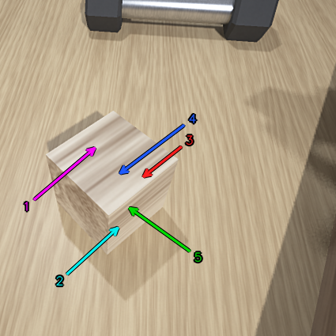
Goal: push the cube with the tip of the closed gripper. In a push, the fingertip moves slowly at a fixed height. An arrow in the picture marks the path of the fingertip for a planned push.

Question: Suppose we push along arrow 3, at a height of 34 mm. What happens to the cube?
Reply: It slides, and turns clockwise by about 20° (seen from above).
